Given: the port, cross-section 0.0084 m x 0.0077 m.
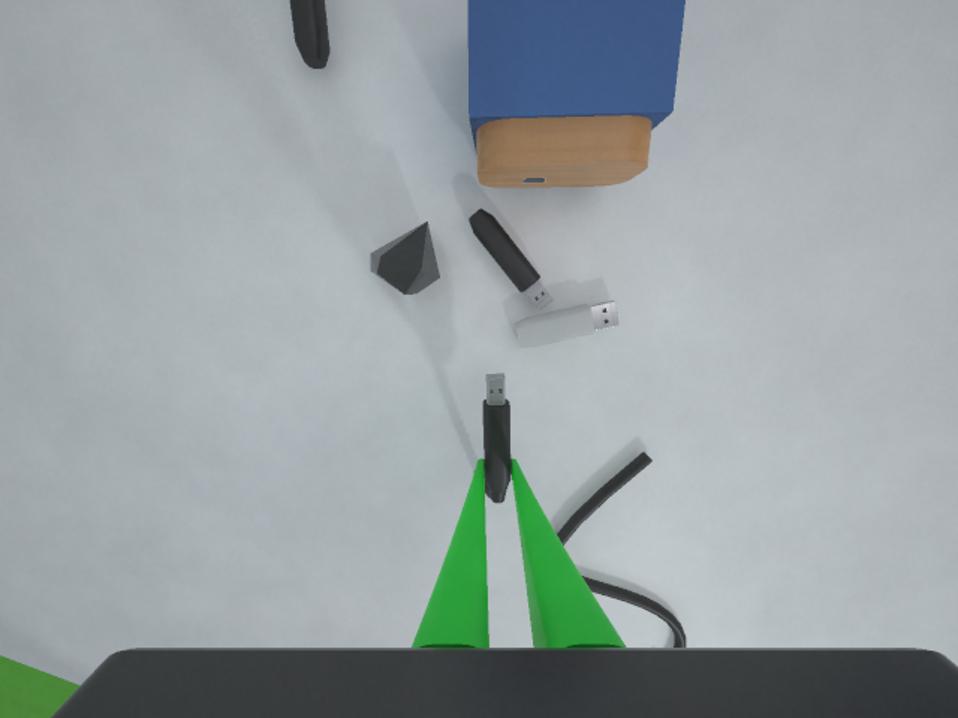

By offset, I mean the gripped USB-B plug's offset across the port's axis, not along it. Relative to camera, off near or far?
Near

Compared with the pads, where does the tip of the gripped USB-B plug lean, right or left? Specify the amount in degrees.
left, 2 deg

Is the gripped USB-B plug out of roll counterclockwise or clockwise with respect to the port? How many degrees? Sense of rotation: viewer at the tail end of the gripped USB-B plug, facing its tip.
Hard to tell from this view: probably between 25 deg clockwise and 13 deg counterclockwise. A closer look or another angle would help.

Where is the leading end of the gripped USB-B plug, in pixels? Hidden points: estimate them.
(495, 375)

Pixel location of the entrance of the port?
(534, 180)

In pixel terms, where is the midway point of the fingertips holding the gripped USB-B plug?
(497, 462)

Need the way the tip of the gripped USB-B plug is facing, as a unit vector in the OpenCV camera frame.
[-0.03, -0.98, -0.21]

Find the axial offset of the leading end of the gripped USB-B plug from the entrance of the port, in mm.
77 mm

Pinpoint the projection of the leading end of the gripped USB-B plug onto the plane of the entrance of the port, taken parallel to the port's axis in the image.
(496, 175)

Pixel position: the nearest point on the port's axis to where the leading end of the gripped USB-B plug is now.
(528, 370)

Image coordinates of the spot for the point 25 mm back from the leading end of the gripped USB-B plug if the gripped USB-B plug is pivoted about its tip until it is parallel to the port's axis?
(495, 430)
